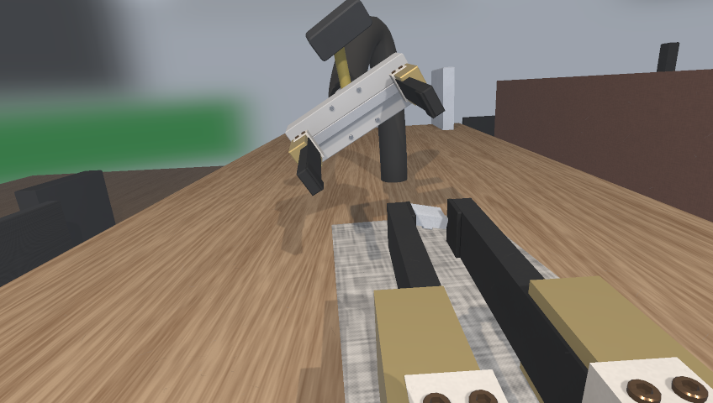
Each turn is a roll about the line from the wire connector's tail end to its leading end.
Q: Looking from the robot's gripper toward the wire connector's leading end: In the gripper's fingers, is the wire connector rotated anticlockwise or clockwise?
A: clockwise
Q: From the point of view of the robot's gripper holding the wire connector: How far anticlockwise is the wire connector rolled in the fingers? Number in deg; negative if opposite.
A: -12
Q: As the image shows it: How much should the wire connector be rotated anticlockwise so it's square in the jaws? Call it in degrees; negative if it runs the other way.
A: +12
